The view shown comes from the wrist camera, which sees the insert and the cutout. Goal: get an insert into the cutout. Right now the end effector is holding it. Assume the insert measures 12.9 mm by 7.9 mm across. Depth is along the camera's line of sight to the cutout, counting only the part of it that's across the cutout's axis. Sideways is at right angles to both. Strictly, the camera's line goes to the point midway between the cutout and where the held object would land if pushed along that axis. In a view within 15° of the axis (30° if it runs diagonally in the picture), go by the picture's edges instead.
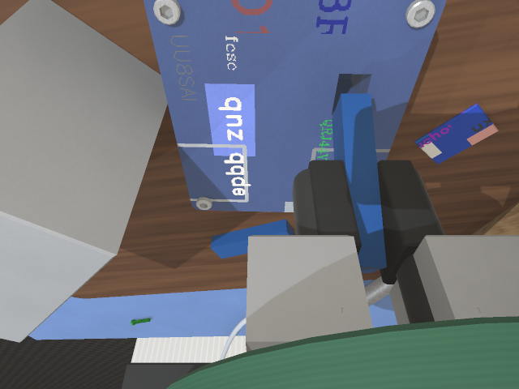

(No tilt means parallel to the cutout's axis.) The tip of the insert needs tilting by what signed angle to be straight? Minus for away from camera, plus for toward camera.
-20°
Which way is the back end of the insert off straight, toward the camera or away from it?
Away from the camera, by 20°.
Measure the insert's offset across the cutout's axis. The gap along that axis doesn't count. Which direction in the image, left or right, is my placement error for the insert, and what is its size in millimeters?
Left, 1 mm
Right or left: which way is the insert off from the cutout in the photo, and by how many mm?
Left, 1 mm
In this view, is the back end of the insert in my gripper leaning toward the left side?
Yes
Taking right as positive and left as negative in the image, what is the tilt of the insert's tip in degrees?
8°
